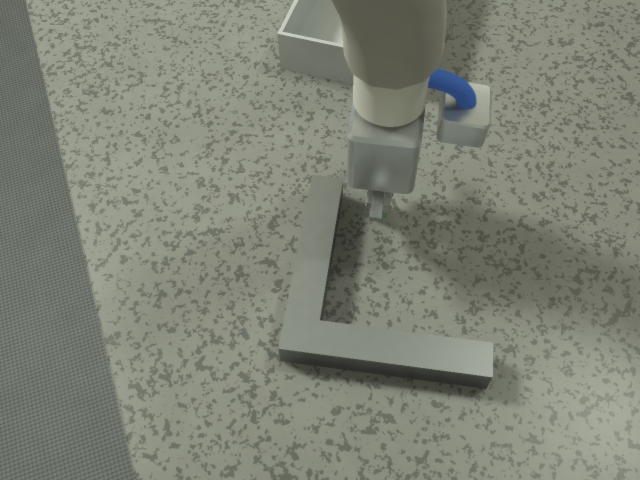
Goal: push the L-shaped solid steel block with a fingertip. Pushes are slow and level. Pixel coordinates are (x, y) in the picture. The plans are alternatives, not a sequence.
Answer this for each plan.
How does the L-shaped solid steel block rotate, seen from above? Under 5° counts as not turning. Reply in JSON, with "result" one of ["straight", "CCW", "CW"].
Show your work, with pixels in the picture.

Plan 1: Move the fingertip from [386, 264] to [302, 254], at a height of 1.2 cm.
Center of mass: [351, 302]
Looking along the push, its line passes 4.0 cm right of the center of mass.
Pushing on the right turns it counterclockwise.
Answer: {"result": "CCW"}

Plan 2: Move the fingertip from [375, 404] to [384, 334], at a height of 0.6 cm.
Center of mass: [351, 302]
Looking along the push, its line passes 3.0 cm right of the center of mass.
Pushing on the right turns it counterclockwise.
Answer: {"result": "CCW"}

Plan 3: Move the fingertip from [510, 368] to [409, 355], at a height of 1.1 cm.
Center of mass: [351, 302]
Looking along the push, its line passes 3.8 cm left of the center of mass.
Pushing on the left turns it clockwise.
Answer: {"result": "CW"}

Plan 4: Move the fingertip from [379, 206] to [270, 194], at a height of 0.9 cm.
Center of mass: [351, 302]
Looking along the push, its line passes 10.1 cm right of the center of mass.
Pushing on the right turns it counterclockwise.
Answer: {"result": "CCW"}

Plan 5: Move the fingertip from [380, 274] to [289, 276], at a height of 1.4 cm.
Center of mass: [351, 302]
Looking along the push, its line passes 2.6 cm right of the center of mass.
Pushing on the right turns it counterclockwise.
Answer: {"result": "CCW"}

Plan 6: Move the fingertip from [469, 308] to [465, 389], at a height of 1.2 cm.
Center of mass: [351, 302]
Looking along the push, its line passes 9.5 cm left of the center of mass.
Pushing on the left turns it clockwise.
Answer: {"result": "CW"}

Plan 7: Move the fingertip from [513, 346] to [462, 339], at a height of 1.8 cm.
Center of mass: [351, 302]
Looking along the push, its line passes 2.2 cm left of the center of mass.
The fingertip meets that side 39° from head-on, so it slides along it, and the force ends up near the center of mass.
Answer: {"result": "straight"}

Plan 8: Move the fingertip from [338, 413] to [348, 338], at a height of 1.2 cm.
Center of mass: [351, 302]
Looking along the push, its line passes 0.2 cm right of the center of mass.
That leaves almost no lever to turn it.
Answer: {"result": "straight"}
